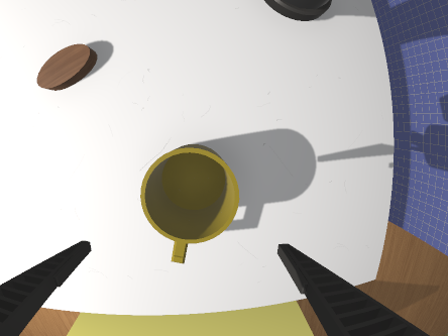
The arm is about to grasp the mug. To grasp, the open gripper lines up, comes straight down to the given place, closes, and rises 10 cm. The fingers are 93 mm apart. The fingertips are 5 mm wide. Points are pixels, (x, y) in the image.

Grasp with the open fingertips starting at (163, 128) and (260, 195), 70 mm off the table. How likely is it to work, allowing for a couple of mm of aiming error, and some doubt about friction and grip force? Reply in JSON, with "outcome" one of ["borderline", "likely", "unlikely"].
{"outcome": "unlikely"}
